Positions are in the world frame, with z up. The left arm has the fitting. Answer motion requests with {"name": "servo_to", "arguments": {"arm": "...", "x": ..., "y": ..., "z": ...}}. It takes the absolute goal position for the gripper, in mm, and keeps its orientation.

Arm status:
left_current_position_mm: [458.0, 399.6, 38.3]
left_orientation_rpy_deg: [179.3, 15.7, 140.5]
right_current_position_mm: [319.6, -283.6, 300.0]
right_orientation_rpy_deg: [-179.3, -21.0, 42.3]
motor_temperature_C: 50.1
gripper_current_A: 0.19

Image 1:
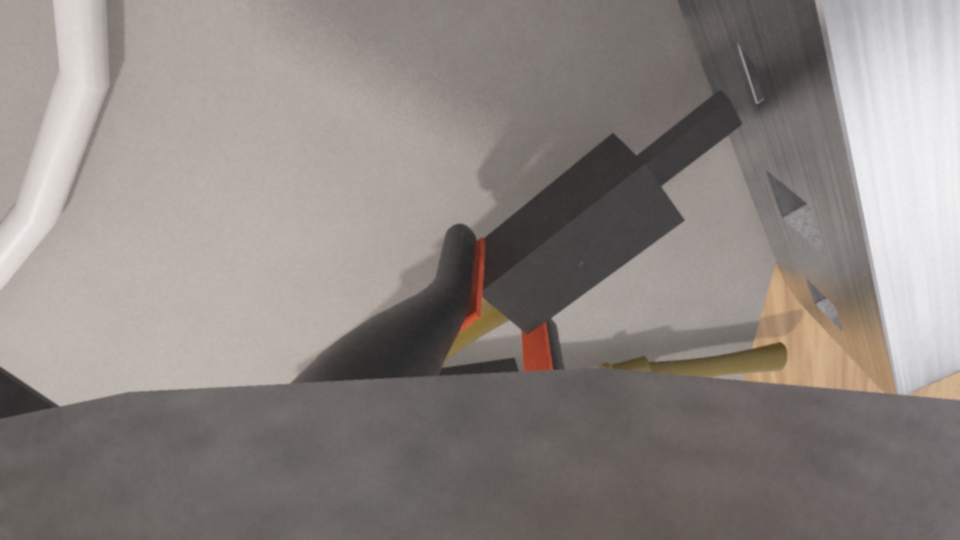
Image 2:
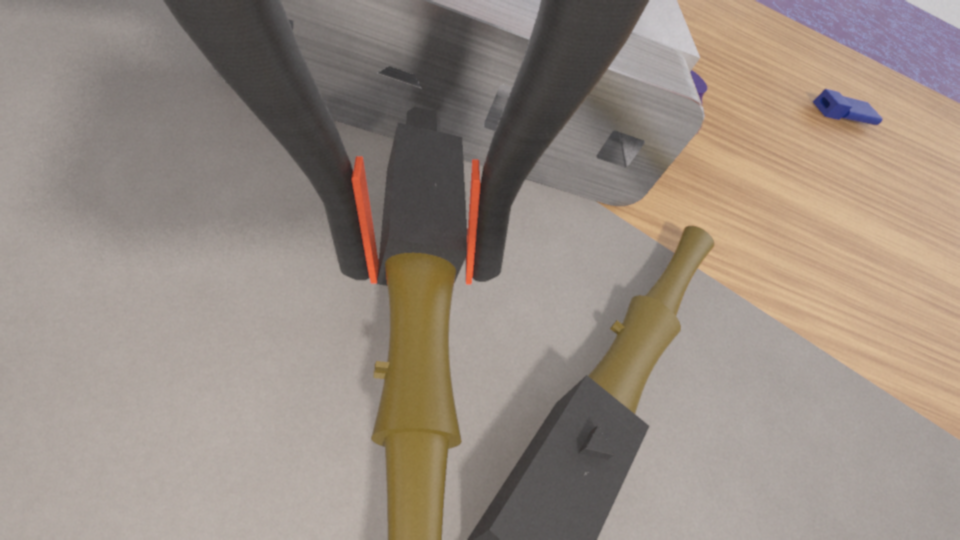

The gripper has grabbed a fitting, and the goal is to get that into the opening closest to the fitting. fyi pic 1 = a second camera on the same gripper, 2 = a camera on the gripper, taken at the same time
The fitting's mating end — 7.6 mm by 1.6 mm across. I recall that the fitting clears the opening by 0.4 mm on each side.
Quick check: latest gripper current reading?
0.19 A
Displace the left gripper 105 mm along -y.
{"name": "servo_to", "arguments": {"arm": "left", "x": 458.0, "y": 294.6, "z": 38.3}}
